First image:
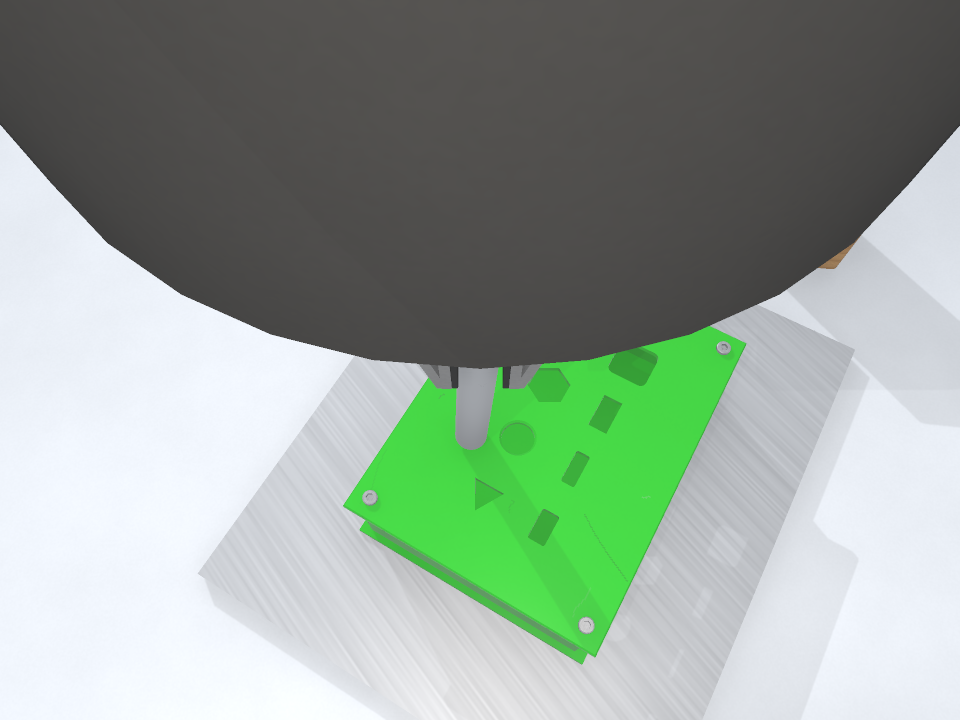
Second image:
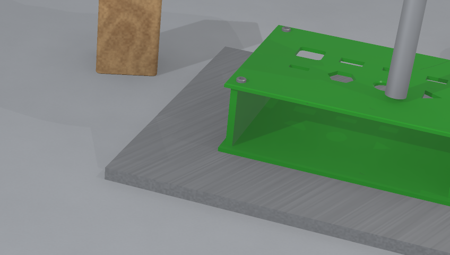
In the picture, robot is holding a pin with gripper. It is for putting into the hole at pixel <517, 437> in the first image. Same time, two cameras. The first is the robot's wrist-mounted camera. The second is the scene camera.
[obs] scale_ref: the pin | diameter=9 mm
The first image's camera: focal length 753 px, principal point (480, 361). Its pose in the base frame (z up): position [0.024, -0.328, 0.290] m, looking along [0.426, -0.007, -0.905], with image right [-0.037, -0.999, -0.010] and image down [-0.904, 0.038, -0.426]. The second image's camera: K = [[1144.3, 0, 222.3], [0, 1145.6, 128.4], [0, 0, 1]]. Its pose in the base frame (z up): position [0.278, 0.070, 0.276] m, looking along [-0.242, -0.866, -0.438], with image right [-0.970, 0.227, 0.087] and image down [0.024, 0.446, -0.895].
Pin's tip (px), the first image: (471, 434)
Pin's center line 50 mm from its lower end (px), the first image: (477, 370)
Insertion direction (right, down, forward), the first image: [0.01, 0.43, 0.90]
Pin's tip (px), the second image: (395, 95)
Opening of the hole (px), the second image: (385, 86)
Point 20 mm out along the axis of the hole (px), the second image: (392, 41)
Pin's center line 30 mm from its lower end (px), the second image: (410, 25)
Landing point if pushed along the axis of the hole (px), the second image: (394, 99)
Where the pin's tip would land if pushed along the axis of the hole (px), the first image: (471, 436)
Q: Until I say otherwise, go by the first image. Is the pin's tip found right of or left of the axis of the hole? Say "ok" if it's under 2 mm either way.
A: Left
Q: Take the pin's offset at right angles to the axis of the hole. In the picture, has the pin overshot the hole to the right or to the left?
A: It has overshot to the left.
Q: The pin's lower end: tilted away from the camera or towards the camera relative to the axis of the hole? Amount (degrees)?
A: Away, 3.3 degrees
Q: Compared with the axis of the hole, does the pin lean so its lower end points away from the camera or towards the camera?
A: Away
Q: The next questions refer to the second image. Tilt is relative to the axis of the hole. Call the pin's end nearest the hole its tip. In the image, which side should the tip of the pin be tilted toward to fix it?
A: Right
